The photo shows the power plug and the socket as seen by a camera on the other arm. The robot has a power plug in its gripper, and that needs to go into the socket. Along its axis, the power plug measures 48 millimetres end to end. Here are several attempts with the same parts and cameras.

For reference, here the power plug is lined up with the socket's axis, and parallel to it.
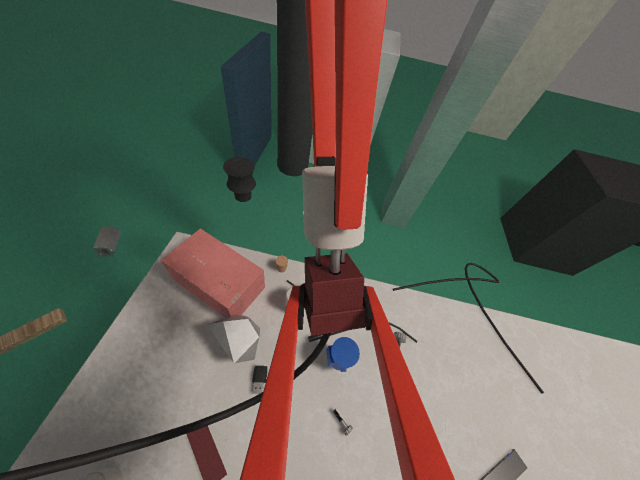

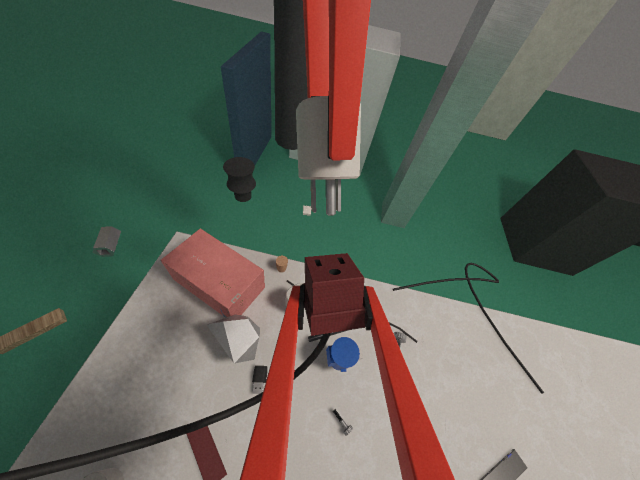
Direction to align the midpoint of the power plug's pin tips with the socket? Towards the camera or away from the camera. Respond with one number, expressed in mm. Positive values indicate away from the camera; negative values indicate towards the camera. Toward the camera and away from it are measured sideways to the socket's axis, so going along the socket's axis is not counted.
-5.2
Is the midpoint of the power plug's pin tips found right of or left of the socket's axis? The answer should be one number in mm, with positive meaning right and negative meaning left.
-2.3
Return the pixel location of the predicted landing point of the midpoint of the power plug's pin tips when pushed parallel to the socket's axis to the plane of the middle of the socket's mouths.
(327, 261)

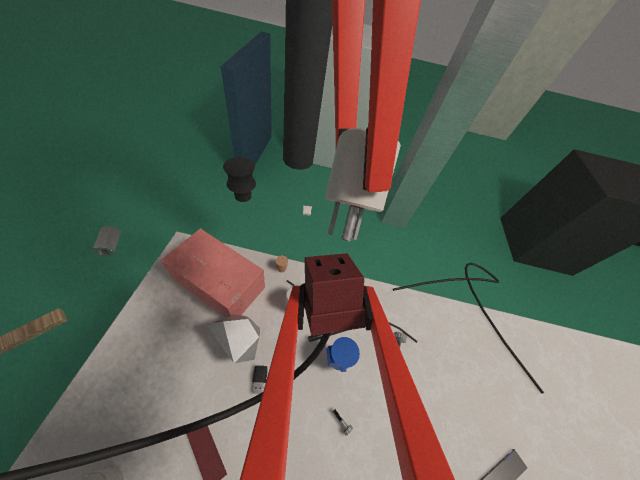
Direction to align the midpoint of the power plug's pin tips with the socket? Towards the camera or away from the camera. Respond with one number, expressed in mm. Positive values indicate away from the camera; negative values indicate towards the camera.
-1.8
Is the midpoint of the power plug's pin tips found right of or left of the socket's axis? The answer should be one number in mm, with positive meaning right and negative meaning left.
5.5
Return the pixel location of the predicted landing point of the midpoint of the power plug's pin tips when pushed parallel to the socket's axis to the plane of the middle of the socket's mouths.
(342, 264)

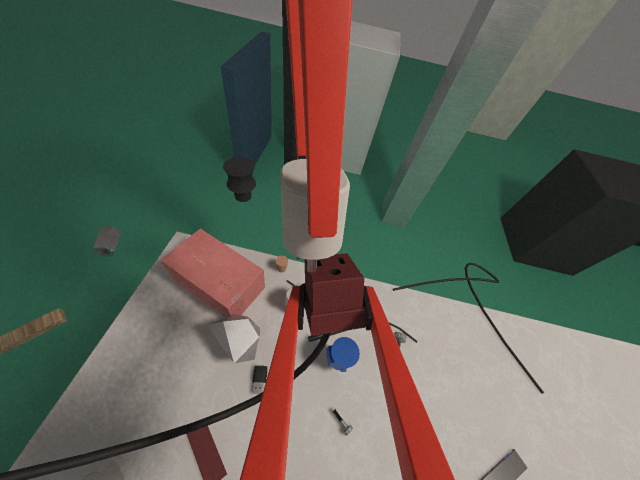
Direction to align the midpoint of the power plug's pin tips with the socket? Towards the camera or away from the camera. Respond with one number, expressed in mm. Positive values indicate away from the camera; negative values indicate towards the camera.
-0.5
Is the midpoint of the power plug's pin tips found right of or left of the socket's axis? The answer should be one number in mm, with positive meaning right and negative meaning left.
-11.1
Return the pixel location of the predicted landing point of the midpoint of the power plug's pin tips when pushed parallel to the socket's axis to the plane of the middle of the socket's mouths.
(310, 265)

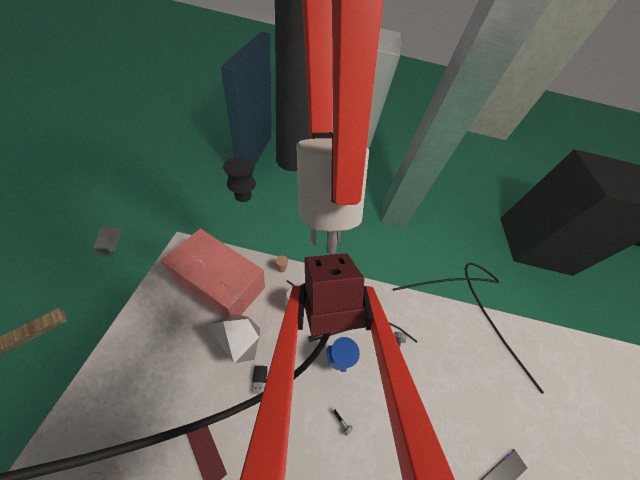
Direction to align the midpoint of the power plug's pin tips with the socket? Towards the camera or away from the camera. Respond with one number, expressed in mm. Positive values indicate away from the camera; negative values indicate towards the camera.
0.6
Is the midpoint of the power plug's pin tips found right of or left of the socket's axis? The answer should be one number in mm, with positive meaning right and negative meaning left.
-2.2
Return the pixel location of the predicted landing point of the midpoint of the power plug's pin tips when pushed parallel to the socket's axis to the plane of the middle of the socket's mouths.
(327, 266)

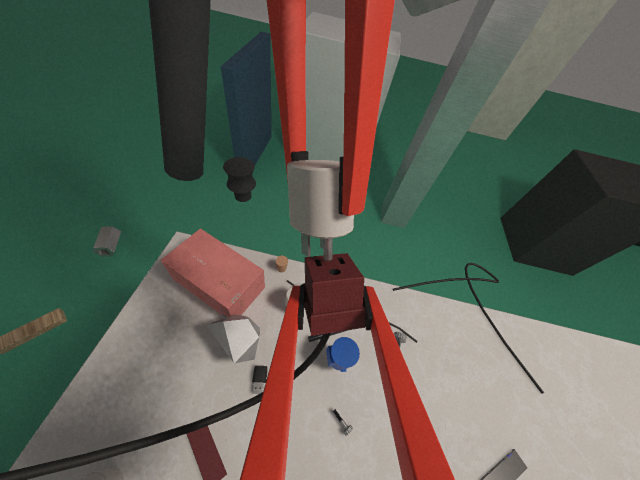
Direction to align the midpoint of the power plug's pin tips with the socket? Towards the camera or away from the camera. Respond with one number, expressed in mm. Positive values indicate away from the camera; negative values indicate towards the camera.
-7.7
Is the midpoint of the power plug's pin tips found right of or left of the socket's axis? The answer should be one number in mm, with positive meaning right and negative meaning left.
-5.9
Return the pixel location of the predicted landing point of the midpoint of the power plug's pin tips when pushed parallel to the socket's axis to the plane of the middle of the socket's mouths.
(321, 259)

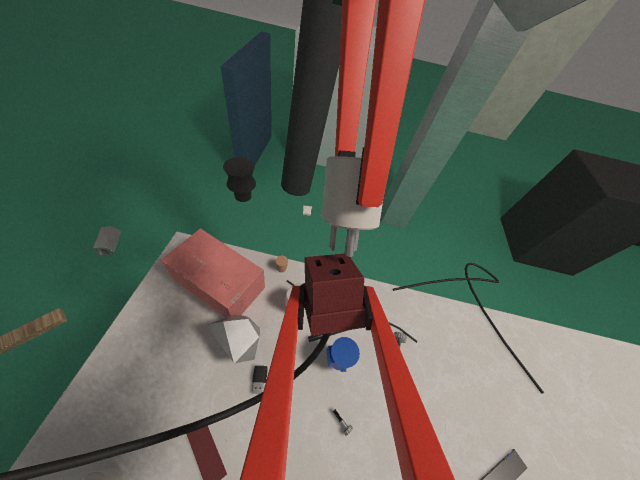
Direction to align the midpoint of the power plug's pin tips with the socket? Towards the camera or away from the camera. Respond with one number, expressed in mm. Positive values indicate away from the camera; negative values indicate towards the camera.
-8.0
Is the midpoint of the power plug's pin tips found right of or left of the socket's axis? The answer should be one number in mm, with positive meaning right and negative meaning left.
6.8
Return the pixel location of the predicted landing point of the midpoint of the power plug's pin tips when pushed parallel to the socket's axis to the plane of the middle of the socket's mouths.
(345, 259)

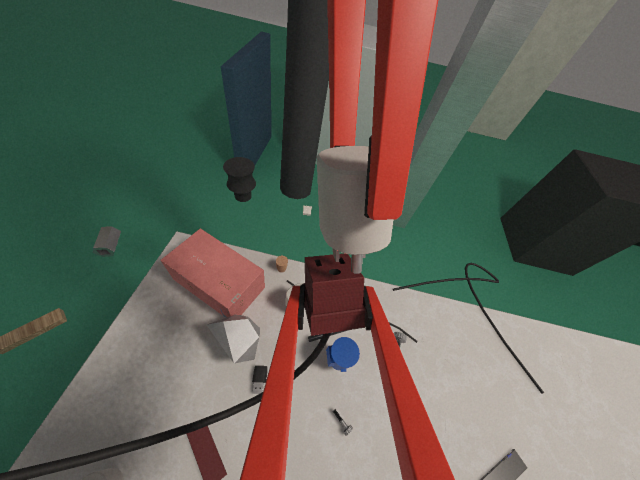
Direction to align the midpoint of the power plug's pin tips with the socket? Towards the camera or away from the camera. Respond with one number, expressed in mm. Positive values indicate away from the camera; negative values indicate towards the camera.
12.0
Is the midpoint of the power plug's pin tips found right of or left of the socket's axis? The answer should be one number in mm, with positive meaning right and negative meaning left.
9.7
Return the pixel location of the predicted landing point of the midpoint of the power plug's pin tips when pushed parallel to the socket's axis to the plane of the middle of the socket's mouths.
(351, 279)
